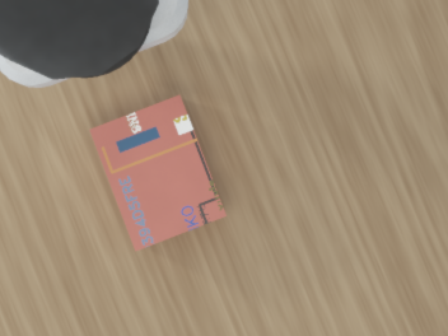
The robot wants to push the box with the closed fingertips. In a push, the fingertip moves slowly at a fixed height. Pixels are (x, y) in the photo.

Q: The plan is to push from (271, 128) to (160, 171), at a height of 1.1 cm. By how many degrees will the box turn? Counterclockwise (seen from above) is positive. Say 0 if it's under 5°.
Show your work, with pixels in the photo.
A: In the photo, it goes mostly left.
The center of mass is at (158, 171).
The push's line passes through the center of mass.
Pushing left, through the center of mass, slides it with almost no turn.
Answer: 0
